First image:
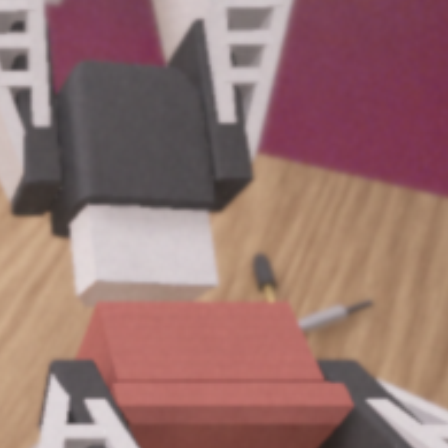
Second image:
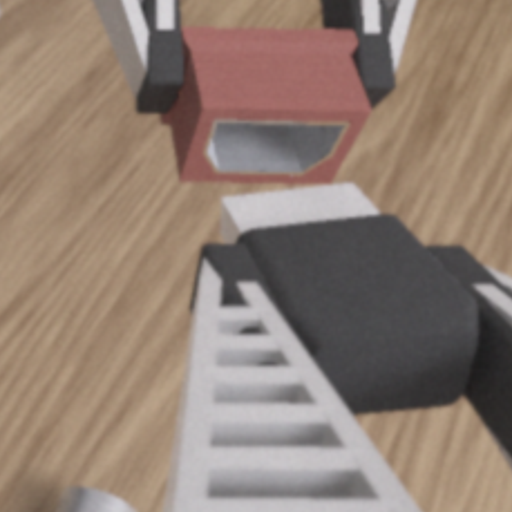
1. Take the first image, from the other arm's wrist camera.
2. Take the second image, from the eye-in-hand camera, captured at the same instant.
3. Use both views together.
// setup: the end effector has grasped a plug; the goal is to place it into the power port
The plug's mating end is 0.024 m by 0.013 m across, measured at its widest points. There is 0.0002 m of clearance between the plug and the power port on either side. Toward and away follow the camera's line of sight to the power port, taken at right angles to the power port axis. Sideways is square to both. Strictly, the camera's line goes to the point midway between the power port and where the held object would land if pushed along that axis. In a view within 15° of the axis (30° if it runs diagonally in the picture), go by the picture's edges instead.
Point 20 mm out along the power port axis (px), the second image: (291, 227)
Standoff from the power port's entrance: 15 mm
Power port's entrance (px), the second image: (270, 148)
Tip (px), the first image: (139, 296)
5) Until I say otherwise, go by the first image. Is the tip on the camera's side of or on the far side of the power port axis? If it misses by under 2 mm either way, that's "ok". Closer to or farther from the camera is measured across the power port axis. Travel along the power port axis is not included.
Far side
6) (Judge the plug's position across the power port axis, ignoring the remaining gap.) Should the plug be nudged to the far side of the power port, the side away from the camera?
No
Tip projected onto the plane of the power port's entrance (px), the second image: (268, 163)
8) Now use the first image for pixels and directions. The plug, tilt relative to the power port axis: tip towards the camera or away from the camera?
Away
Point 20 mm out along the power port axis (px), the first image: (145, 261)
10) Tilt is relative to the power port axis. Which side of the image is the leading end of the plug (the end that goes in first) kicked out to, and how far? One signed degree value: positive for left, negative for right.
9.2°
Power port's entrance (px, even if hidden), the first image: (171, 342)
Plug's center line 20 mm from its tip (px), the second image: (322, 277)
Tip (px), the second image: (283, 219)
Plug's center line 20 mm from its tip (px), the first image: (128, 200)
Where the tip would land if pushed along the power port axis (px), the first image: (158, 357)
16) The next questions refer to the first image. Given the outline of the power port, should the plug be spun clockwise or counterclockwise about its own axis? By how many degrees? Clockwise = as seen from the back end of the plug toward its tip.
8.1° clockwise
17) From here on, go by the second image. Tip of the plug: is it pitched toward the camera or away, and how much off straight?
Away, 19.3°
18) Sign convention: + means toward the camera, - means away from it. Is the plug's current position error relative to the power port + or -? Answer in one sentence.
The error is -.
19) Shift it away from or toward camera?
Toward
